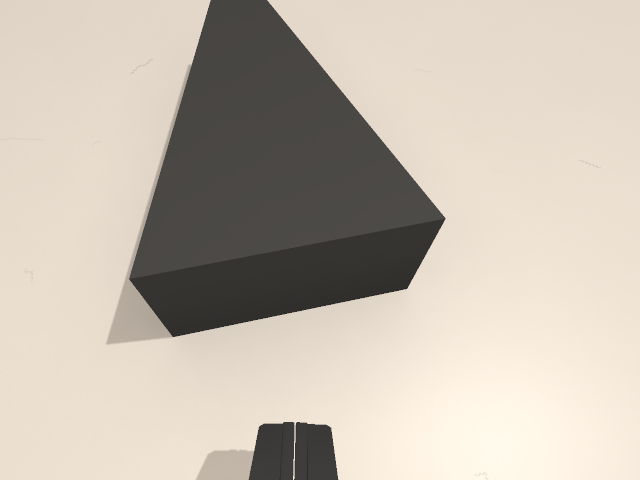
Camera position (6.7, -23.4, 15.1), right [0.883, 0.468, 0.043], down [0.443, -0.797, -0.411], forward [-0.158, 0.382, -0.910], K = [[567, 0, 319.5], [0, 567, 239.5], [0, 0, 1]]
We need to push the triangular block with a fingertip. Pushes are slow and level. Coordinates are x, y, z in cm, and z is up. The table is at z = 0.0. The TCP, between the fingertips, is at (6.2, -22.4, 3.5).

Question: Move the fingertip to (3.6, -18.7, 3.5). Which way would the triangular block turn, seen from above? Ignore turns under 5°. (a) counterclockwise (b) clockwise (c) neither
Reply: c

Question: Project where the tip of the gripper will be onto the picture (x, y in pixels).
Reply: (272, 226)

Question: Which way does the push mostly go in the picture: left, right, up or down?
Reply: up

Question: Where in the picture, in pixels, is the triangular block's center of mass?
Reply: (270, 180)
